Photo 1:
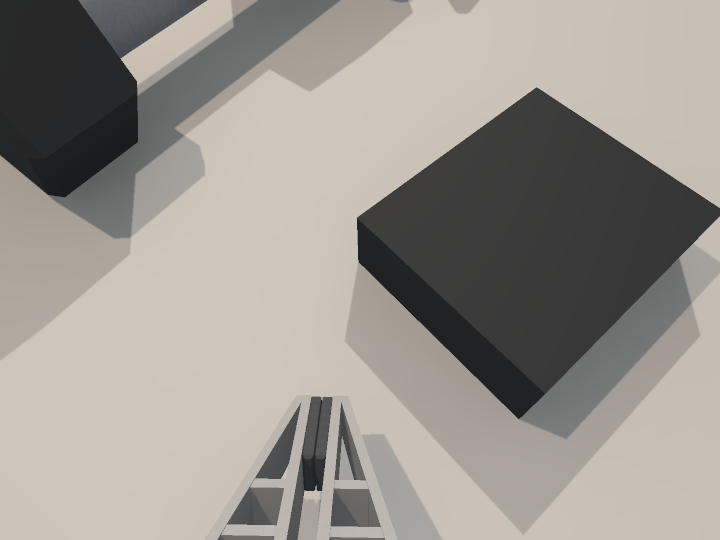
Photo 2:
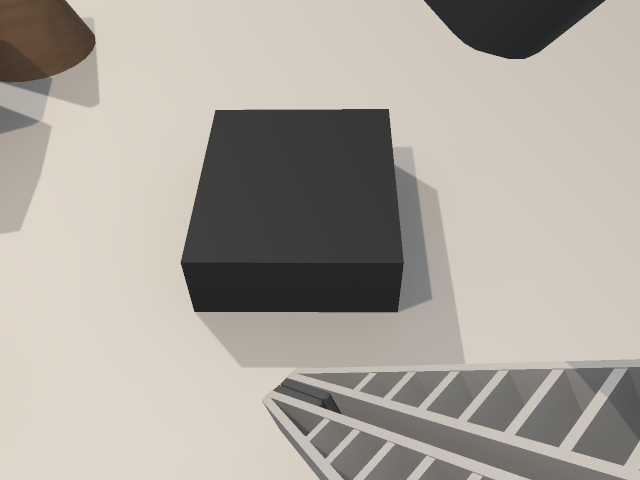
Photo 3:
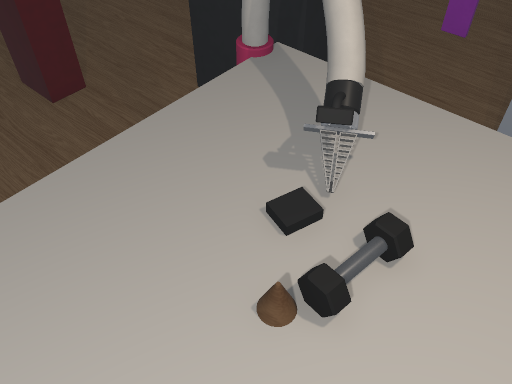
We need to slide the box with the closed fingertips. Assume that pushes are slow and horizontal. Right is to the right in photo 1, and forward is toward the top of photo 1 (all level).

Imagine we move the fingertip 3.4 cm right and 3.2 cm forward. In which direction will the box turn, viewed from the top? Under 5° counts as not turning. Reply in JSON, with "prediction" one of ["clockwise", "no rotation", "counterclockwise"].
{"prediction": "no rotation"}

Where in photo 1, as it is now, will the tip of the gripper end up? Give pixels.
(468, 280)

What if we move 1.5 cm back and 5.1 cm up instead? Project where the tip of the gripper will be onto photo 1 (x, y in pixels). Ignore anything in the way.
(285, 429)
